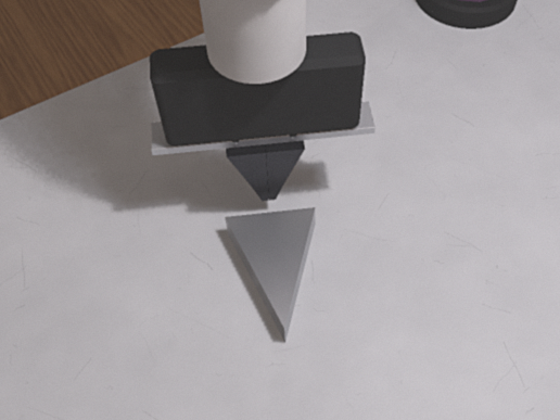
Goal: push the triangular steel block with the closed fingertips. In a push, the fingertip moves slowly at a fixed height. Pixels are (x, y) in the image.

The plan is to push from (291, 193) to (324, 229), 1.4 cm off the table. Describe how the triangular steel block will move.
It slides, and turns clockwise by about 30° (seen from above).
